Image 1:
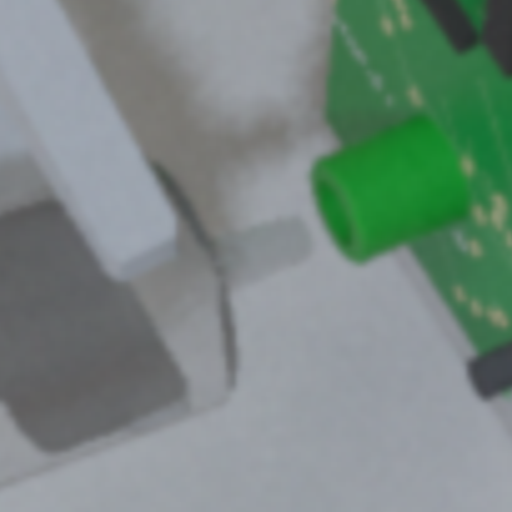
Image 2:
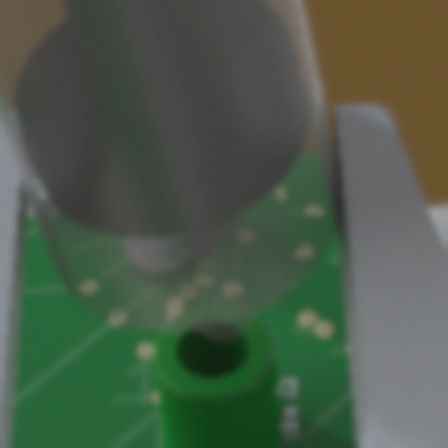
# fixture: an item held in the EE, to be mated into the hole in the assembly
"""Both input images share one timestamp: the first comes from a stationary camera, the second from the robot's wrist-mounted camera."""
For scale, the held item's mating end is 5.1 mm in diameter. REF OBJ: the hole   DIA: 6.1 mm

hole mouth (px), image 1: (335, 213)
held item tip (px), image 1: (302, 236)
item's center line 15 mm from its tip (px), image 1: (148, 291)
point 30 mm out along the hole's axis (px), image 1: (21, 350)
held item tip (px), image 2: (224, 320)
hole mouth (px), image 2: (212, 349)
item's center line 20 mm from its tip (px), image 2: (174, 146)
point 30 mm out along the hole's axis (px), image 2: (182, 75)
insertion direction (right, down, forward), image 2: [0.09, 0.75, 0.65]
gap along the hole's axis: 3.3 mm
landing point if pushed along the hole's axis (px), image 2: (227, 347)
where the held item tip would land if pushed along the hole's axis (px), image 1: (335, 222)

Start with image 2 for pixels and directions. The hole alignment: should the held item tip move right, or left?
left

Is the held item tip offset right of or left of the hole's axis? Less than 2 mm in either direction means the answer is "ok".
ok

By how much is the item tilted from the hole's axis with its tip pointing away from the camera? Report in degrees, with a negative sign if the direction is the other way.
0

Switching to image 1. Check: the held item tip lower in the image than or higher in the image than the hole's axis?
lower
